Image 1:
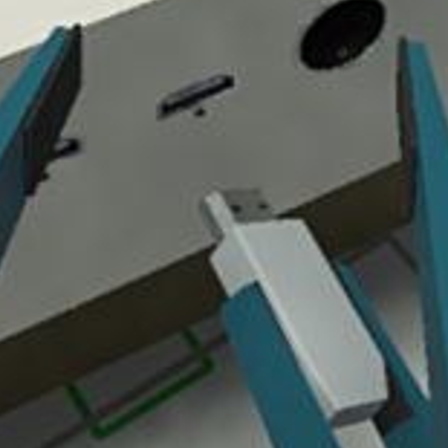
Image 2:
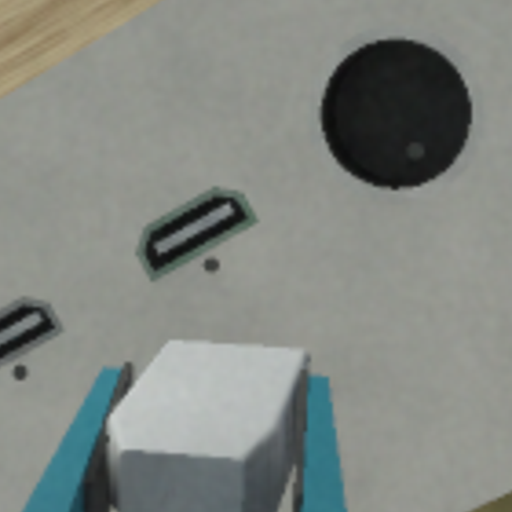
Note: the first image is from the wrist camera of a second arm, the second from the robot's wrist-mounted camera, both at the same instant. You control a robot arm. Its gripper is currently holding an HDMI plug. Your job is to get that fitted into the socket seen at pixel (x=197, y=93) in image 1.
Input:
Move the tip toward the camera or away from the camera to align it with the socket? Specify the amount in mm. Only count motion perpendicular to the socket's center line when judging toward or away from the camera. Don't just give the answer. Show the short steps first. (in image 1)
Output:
Image 1: tip at (232, 196), socket at (197, 93)
Image 2: tip at (248, 363), socket at (192, 229)
Let g be the gap along the axis, d the offset away from image 1's camera, and s the offset to the right in image 1
s ≈ -4.1 mm
In image 1 it looks 18.9 mm out along the axis: 0.8 g + 0.59 d + 0.01 s = 18.9
In image 2 it looks 17.3 mm across the axis (down is positive): 0.92 d - 0.38 s = 17.3
Solving: g = 11.1 mm, d = 17.1 mm
So: toward, 17.1 mm
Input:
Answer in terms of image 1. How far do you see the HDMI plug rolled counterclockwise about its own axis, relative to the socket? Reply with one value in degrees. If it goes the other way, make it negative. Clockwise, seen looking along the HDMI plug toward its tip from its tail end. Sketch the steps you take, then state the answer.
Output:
Across its tip, its midline runs from (226, 204) to (239, 188)
Matched to the socket, that would run from (232, 203) to (233, 190)
So it's rolled about 32° clockwise
So: -32
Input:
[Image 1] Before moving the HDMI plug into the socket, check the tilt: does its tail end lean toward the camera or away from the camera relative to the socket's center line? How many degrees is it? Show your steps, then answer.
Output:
Tip at (232, 196)
30 mm back along its center line: (313, 342)
If it were straight, that would be at (314, 333)
The difference has a component of 7.5 px away from the camera
At about 2.76 px/mm, that's 7.5 / 2.76 = 2.7 mm
Its tail end leans asin(2.7 / 30) = 5° that way, so its tip points toward the camera
So: away, 5°
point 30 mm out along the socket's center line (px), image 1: (276, 222)
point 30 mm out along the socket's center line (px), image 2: (129, 255)
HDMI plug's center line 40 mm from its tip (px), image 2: (186, 476)
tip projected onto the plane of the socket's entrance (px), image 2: (264, 347)
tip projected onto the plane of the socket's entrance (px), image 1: (206, 152)
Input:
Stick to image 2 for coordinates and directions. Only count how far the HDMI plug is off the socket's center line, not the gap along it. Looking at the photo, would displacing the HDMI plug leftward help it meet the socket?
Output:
Yes
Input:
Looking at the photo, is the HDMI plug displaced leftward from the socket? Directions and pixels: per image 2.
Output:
No
